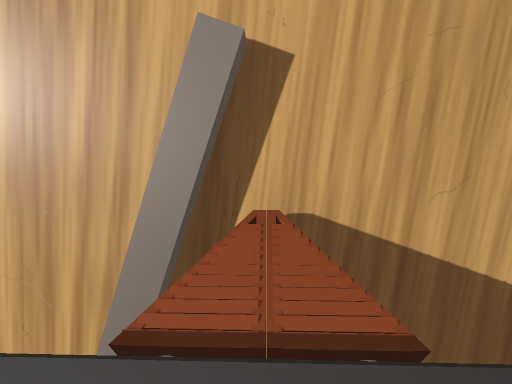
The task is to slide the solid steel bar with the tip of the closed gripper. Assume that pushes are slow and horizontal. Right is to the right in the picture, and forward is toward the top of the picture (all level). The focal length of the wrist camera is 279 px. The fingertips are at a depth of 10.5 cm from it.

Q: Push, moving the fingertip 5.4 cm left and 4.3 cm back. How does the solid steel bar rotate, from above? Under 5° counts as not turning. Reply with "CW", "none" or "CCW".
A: CW
